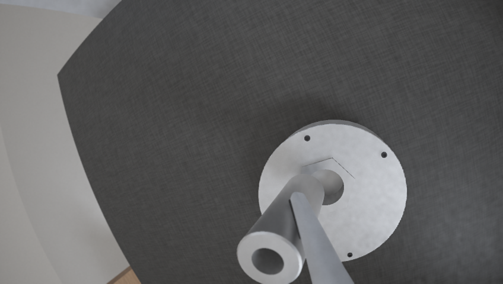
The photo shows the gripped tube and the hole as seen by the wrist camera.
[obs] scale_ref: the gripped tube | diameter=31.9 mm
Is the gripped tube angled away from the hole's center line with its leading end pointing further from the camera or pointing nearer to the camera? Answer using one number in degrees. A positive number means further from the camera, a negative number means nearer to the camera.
1
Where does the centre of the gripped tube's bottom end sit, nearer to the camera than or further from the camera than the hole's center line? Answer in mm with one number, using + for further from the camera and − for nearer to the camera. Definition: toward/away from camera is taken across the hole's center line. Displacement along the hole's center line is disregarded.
-1
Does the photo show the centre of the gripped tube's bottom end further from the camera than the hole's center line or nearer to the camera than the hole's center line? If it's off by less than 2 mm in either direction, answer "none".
none
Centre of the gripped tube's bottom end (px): (304, 193)
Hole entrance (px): (324, 187)
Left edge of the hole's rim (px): (306, 183)
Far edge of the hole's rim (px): (320, 204)
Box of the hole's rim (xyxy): [305, 169, 343, 205]
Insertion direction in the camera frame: [0.35, -0.18, 0.92]
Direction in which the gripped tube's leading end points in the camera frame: [0.39, -0.15, 0.91]
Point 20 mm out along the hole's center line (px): (323, 196)
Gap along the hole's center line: 25 mm
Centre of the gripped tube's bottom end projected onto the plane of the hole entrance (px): (307, 182)
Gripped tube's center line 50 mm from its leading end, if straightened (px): (292, 224)
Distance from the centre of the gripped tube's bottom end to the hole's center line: 16 mm
